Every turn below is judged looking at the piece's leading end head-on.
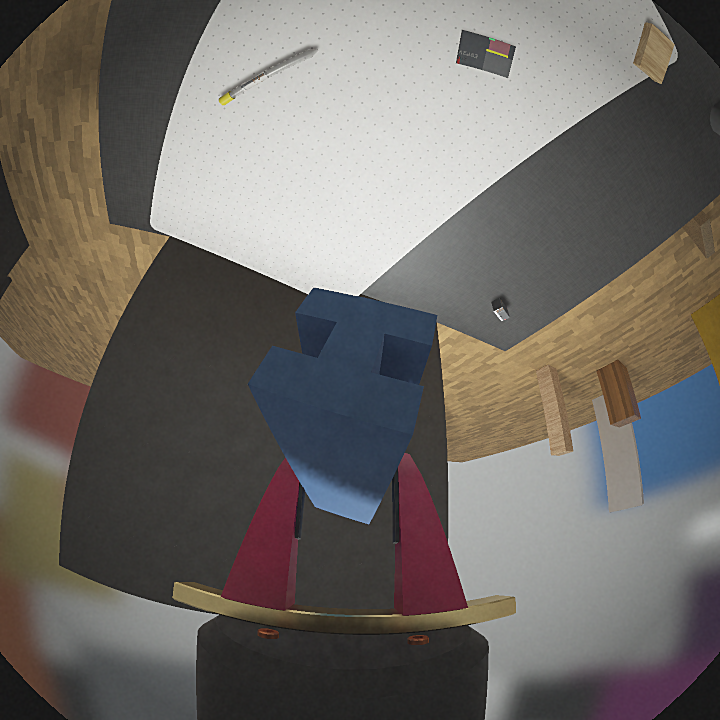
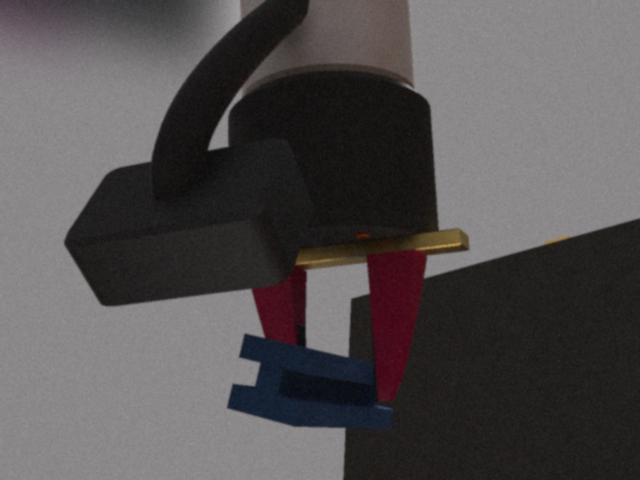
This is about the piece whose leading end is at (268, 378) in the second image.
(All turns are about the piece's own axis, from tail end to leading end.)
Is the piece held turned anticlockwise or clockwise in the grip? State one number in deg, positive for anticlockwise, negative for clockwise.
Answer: -16.0
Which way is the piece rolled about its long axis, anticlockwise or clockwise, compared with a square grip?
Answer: clockwise
